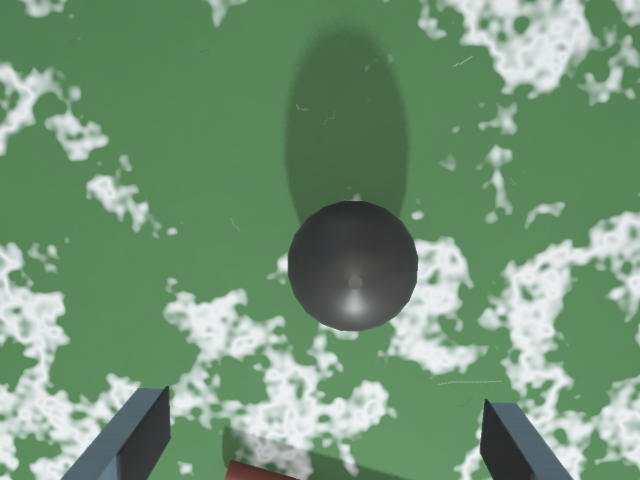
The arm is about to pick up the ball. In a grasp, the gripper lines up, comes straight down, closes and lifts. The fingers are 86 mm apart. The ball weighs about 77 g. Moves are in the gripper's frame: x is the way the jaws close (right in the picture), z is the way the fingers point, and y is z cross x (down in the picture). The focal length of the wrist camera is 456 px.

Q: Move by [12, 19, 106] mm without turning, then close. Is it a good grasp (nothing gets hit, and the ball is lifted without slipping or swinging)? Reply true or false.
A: false

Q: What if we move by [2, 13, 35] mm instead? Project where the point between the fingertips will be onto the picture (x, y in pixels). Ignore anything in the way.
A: [331, 397]

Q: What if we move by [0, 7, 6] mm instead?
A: [324, 430]

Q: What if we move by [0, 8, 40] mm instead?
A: [326, 377]

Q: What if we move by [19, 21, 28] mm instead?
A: [379, 430]

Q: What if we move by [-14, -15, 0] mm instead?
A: [275, 367]

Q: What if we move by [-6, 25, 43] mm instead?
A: [308, 413]
